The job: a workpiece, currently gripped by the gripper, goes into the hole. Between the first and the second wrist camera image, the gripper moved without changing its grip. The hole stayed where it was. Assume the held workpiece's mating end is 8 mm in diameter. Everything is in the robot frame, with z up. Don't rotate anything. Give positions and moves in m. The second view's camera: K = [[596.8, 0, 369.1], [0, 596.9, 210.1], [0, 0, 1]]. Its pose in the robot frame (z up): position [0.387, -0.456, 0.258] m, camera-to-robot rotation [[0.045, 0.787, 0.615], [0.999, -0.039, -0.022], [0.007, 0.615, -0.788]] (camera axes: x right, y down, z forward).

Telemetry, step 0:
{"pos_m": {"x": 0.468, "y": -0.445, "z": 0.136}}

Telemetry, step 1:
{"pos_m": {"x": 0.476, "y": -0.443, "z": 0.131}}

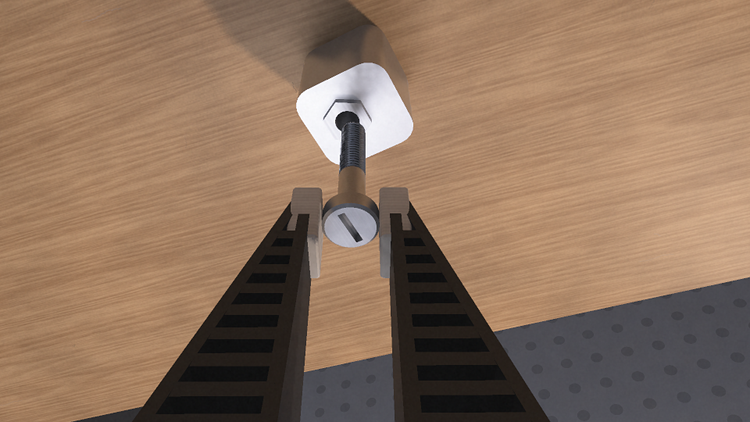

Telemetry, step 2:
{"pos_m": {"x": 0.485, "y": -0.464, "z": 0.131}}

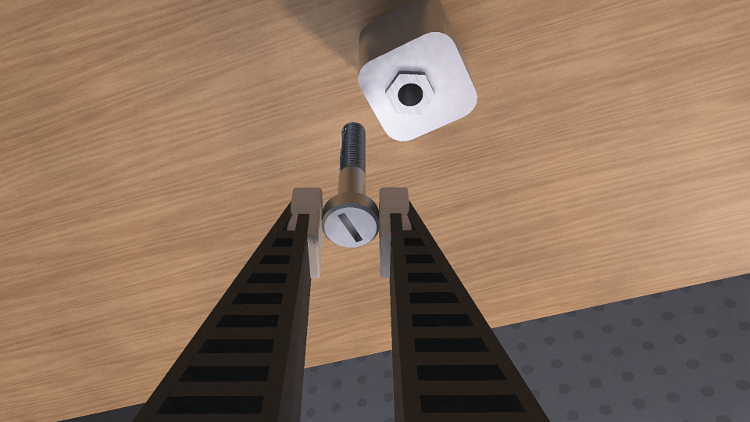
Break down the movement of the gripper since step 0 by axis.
{"x": 0.017, "y": -0.019, "z": -0.005}
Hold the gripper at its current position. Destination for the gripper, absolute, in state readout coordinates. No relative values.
{"x": 0.485, "y": -0.464, "z": 0.131}
